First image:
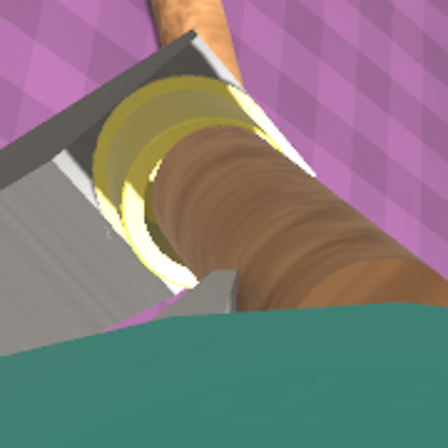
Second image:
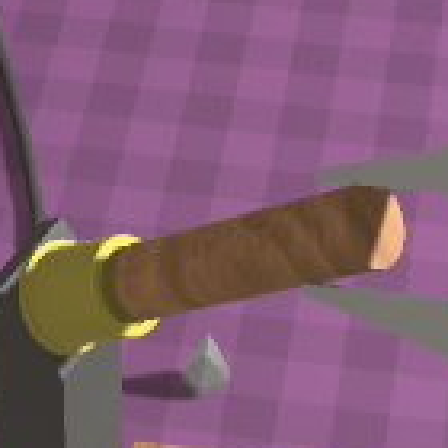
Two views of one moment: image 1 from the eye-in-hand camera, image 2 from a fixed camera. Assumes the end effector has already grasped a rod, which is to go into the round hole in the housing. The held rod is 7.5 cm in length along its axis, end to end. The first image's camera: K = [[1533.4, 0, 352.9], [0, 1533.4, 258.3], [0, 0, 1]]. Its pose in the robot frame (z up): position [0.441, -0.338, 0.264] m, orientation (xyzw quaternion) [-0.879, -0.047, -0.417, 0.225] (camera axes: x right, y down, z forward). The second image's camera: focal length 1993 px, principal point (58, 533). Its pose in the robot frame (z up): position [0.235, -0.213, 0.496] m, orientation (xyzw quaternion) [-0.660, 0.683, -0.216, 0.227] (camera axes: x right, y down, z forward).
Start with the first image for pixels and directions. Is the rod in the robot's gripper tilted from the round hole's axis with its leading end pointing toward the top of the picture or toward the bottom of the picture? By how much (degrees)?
1° down
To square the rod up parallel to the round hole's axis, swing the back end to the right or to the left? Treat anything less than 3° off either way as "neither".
neither
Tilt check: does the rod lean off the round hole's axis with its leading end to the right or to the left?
left
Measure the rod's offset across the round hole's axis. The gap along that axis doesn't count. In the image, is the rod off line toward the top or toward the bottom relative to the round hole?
Toward the top
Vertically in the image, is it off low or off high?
High
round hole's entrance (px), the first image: (211, 205)
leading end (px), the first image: (221, 194)
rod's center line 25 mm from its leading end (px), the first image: (261, 235)
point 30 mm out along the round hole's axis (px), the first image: (248, 261)
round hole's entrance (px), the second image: (129, 285)
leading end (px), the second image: (143, 281)
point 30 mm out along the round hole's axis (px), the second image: (215, 270)
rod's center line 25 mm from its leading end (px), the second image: (214, 264)
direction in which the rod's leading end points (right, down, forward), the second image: [-0.65, 0.07, 0.76]
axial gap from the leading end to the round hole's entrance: 8.9 mm
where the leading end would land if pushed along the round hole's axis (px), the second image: (118, 285)
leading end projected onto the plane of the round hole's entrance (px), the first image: (211, 179)
